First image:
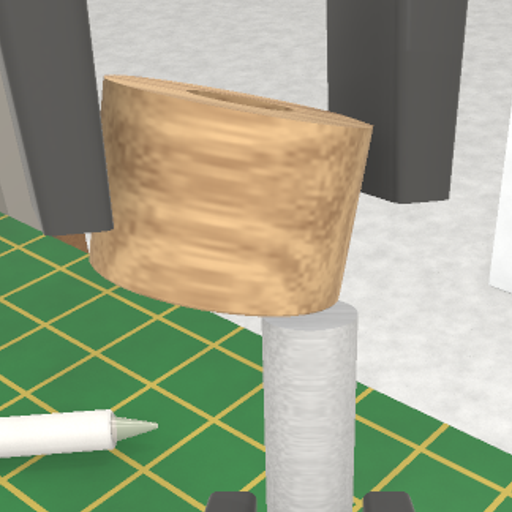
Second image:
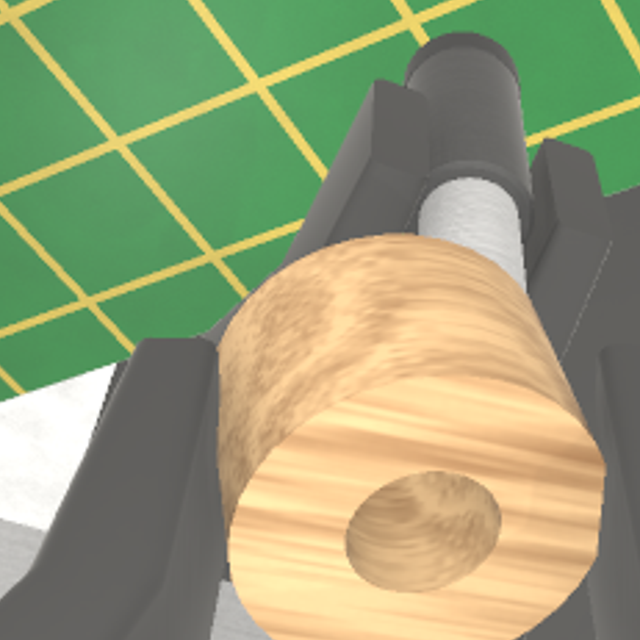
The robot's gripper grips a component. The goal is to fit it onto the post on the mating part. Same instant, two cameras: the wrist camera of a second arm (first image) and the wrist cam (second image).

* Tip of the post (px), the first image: (309, 313)
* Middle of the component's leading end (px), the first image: (216, 276)
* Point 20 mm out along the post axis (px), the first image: (309, 119)
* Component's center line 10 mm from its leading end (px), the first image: (229, 184)
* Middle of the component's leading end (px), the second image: (380, 377)
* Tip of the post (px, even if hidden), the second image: (479, 421)
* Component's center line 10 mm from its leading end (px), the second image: (402, 456)
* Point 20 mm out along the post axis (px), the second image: (488, 593)
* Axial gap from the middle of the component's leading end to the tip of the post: 3.0 mm
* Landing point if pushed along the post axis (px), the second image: (381, 355)
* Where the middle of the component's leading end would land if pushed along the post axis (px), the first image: (218, 302)
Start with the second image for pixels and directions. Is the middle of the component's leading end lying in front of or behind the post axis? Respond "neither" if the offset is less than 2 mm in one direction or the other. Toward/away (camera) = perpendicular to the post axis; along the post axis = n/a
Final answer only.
In front
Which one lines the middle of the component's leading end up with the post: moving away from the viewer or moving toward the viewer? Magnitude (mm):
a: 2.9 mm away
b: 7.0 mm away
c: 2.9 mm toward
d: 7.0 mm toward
b
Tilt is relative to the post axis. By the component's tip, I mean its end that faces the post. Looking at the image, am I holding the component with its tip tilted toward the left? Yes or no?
Yes
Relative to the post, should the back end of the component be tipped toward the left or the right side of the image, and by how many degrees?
Toward the left side, 11 degrees
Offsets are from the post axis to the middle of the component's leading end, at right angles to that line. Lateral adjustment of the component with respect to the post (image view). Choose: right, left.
Right
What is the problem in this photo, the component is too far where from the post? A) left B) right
A
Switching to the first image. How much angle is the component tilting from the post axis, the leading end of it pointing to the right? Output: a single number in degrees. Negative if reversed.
-10
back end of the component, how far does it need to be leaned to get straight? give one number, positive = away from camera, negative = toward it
-3°
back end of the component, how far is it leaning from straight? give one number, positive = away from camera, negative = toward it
+3°
